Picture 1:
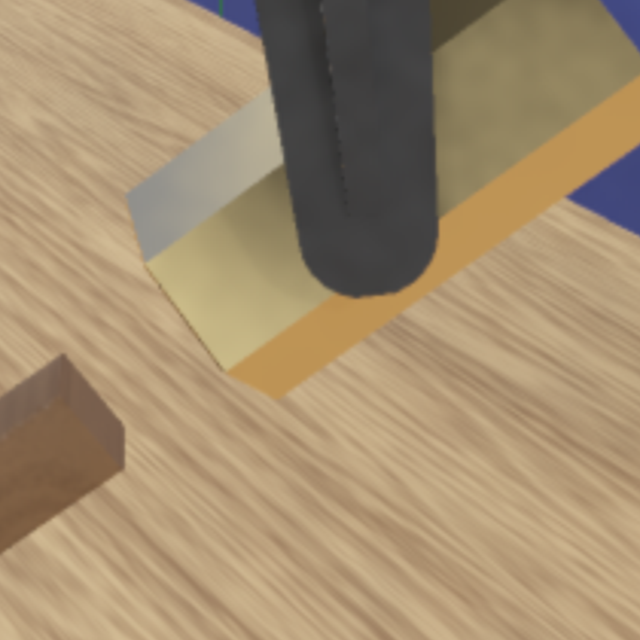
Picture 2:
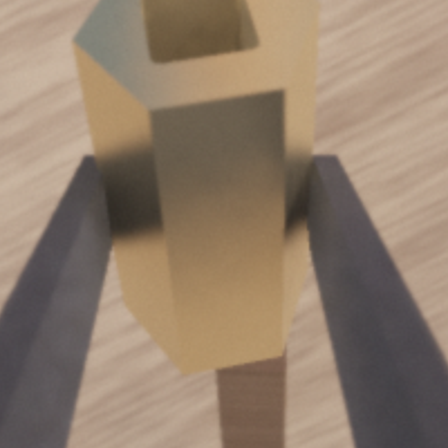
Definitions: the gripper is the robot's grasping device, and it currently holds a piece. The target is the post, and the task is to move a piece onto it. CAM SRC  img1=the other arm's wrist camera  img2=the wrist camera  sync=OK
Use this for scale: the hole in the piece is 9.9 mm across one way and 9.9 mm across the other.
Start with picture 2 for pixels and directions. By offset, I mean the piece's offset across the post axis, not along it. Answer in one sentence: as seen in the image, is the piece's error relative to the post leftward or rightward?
Its error is leftward.

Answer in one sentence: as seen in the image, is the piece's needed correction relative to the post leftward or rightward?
Its needed correction is rightward.

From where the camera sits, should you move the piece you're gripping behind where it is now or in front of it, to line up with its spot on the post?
Behind

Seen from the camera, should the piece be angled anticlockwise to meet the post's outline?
No

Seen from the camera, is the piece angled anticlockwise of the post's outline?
Yes
